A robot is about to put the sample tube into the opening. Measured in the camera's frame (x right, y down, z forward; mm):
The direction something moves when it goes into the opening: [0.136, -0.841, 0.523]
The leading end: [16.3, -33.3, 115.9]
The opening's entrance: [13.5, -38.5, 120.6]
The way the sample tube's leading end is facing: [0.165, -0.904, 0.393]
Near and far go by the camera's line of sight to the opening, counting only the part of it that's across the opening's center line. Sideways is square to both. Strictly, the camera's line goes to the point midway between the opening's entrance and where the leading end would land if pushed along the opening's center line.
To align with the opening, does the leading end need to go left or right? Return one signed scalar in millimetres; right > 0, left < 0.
-4
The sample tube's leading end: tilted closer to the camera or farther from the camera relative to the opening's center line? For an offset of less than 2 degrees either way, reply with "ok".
Closer
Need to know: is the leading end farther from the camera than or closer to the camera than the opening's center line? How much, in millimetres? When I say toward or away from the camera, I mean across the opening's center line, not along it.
Closer, 1 mm
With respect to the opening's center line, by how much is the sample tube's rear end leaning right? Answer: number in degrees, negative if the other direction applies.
-2.0
